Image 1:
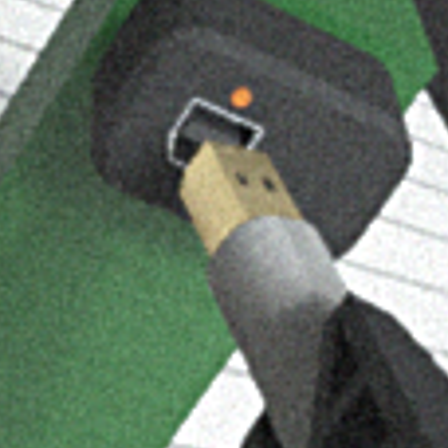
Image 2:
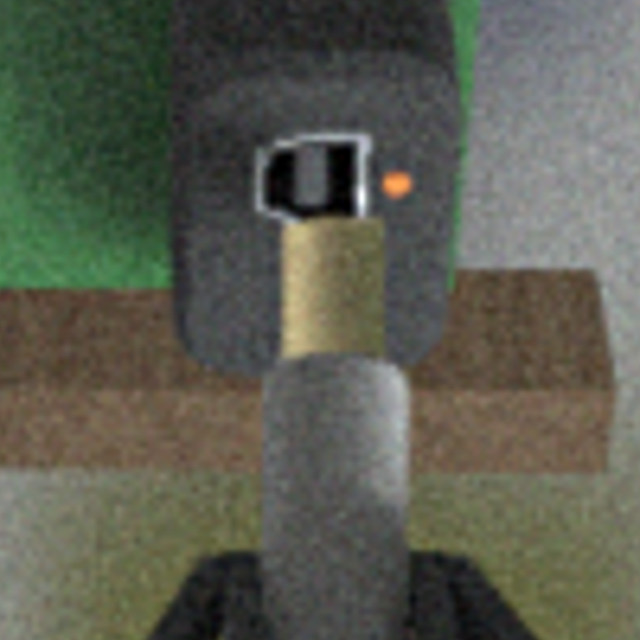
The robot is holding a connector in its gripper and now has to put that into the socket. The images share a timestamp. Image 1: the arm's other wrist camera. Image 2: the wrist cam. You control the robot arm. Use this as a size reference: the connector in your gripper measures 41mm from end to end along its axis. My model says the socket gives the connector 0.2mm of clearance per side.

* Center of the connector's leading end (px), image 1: (218, 170)
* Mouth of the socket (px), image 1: (210, 141)
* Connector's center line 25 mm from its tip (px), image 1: (311, 354)
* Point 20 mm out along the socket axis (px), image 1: (222, 254)
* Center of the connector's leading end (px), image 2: (332, 241)
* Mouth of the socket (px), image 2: (312, 180)
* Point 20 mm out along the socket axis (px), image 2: (319, 357)
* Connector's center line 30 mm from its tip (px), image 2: (334, 613)
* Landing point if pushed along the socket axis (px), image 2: (329, 177)
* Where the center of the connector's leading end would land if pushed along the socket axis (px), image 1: (213, 131)

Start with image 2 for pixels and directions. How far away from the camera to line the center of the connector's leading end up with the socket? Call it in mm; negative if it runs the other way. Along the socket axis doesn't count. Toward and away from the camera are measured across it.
0

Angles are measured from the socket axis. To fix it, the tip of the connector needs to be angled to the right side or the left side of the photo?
It needs to be angled to the left side.

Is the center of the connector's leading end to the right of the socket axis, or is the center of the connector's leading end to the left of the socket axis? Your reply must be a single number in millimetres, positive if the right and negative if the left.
1

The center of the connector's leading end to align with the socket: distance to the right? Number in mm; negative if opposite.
-1

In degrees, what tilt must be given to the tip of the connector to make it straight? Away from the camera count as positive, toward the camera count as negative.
+20.4°

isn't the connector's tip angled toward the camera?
yes

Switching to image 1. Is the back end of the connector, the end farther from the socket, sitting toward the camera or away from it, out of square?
Away from it

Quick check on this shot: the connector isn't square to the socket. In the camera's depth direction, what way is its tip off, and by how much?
Toward the camera, 13.1°
